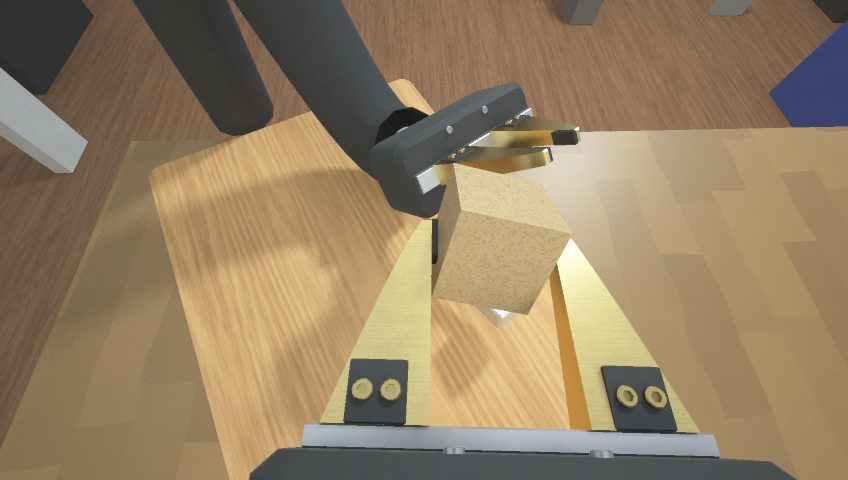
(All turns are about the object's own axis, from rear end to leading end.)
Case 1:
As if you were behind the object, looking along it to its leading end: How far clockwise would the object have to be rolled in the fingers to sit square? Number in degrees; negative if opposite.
-12
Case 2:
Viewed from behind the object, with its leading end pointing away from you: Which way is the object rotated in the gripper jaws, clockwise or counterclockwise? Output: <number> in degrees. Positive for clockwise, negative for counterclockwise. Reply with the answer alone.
+12
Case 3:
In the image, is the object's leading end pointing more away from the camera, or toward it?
away
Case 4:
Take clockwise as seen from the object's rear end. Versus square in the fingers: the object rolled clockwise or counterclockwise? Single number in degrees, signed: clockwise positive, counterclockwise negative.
+12
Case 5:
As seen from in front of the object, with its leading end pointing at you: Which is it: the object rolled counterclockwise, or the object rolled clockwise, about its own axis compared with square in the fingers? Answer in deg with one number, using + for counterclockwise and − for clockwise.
+12
